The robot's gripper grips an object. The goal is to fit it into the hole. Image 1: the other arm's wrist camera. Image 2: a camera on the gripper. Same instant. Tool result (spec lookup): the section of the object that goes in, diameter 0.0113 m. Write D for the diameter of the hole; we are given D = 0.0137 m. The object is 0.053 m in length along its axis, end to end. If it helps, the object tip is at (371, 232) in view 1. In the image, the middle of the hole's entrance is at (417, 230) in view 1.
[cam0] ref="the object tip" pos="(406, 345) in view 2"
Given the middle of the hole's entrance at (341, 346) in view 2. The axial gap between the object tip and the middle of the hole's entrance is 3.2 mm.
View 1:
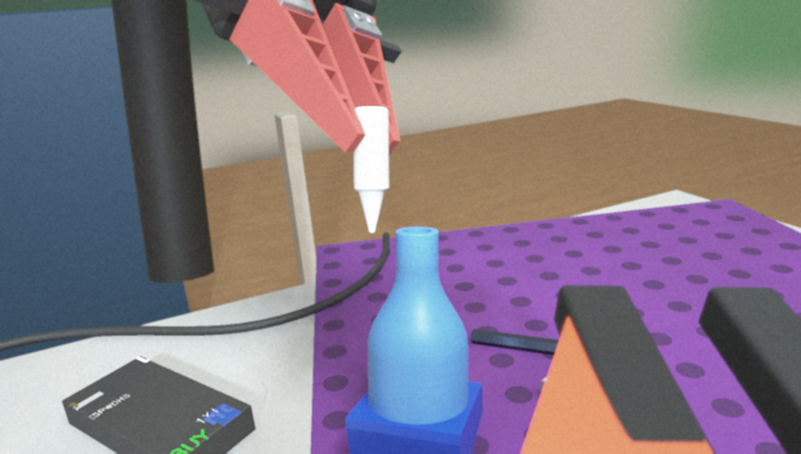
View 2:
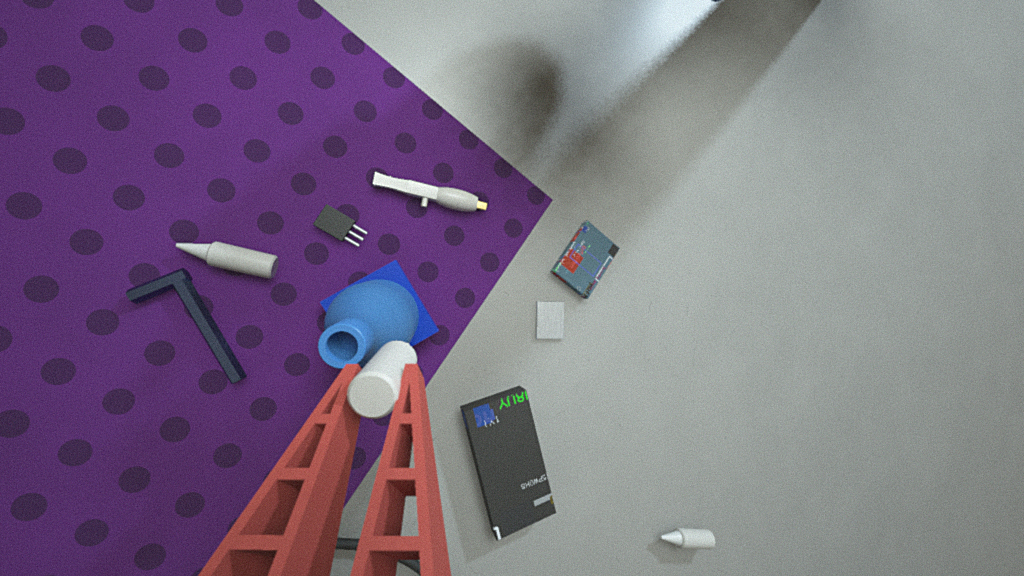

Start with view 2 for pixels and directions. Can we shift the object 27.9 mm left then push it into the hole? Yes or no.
No. Swing the object's tail end 3.9° right and 3.7° up in the image, pivoting on its leading end. Then make that move, and push it straight in.

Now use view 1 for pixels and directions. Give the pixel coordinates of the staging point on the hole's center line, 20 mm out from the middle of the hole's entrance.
(416, 188)

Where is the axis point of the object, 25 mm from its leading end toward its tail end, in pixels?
(371, 174)

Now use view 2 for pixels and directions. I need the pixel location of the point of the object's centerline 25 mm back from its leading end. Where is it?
(393, 364)

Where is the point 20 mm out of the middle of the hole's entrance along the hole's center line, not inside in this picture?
(326, 358)

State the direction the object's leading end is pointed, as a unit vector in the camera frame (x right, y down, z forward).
[-0.07, -0.14, 0.99]

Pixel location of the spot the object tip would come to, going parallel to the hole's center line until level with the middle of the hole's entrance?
(407, 343)

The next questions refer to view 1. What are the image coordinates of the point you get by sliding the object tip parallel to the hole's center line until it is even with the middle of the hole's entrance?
(372, 239)
